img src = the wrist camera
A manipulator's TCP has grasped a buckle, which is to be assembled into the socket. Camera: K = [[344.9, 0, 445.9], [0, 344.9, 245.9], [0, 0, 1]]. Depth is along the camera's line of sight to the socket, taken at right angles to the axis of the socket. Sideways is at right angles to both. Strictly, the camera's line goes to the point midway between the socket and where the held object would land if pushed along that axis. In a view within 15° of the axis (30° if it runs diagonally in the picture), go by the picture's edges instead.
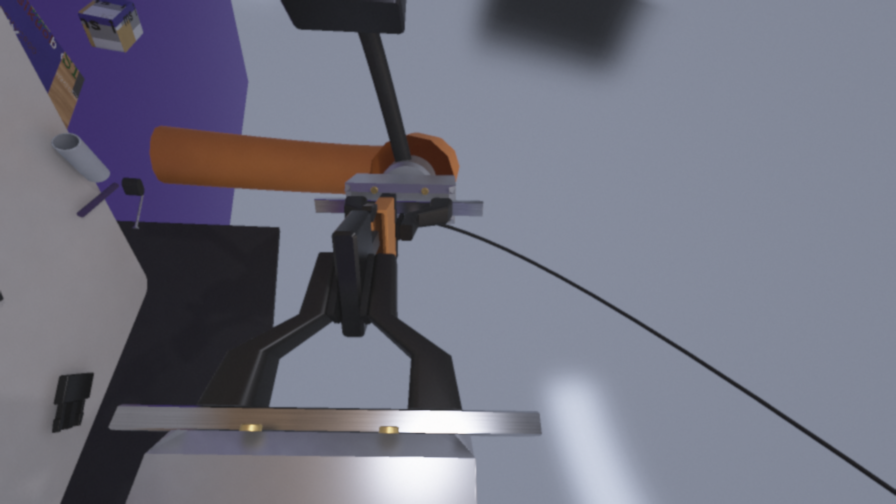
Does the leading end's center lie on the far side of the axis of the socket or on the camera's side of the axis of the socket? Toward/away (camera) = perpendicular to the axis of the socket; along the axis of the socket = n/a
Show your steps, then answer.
Leading end at (374, 237), socket at (380, 247)
Gap along the axis ≈ 11.9 mm
Pushed straight in, it lands at (378, 228)
Its miss has a component of 16.9 px towards the camera
Scale that way ≈ 1.95 px/mm
Offset = 16.9 / 1.95 = 8.7 mm
=> camera's side
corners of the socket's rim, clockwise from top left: (372, 212), (384, 212), (387, 280), (376, 280)
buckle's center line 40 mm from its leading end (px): (352, 281)
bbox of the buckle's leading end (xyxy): [366, 203, 381, 269]
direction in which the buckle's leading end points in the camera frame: [-0.02, -0.38, 0.92]
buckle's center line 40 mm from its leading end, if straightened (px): (350, 281)
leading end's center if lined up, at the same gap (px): (375, 258)
